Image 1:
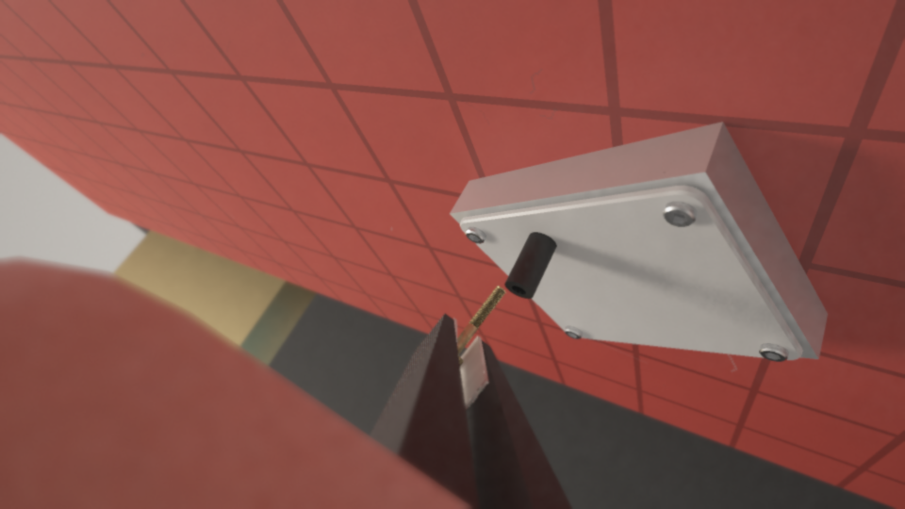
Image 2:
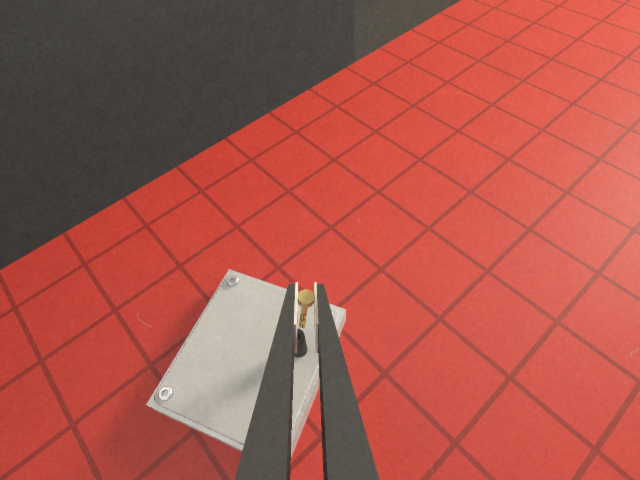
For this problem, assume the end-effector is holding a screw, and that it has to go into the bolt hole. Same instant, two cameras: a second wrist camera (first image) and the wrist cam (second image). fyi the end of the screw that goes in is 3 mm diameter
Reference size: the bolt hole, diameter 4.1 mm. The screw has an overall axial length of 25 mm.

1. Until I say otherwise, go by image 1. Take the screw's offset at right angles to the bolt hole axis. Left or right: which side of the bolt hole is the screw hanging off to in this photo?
left

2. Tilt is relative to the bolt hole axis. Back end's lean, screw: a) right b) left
b

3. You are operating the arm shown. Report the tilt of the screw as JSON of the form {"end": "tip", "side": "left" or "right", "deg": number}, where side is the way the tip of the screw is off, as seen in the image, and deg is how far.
{"end": "tip", "side": "right", "deg": 10}

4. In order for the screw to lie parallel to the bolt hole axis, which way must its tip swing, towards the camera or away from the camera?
Away

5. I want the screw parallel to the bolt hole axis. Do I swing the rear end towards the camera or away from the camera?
Towards

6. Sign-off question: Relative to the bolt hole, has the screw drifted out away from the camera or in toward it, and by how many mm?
Out away from the camera, 4.0 mm
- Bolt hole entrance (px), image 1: (518, 290)
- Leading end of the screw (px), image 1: (501, 289)
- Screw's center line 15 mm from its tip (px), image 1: (467, 333)
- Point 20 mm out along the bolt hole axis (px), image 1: (485, 358)
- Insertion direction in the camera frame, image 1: [0.45, -0.80, 0.40]
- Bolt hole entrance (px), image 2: (295, 336)
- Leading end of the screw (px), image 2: (302, 325)
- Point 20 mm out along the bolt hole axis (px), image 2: (290, 318)
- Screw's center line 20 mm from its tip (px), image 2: (305, 302)
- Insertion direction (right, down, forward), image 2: [0.05, 0.58, 0.82]
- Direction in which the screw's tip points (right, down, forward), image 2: [-0.10, 0.65, 0.76]
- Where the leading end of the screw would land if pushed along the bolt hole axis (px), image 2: (302, 326)
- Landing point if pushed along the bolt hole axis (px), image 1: (501, 288)

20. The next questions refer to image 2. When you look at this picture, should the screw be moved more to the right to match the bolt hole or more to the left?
left

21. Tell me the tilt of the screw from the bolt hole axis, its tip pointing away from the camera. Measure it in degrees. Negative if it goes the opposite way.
-3

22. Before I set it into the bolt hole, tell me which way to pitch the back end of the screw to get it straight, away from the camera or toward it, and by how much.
Toward the camera by 3°

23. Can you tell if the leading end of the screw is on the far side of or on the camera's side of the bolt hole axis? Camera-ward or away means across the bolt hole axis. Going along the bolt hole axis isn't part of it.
Far side

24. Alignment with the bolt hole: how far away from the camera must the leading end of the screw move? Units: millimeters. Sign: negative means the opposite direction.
-4.2
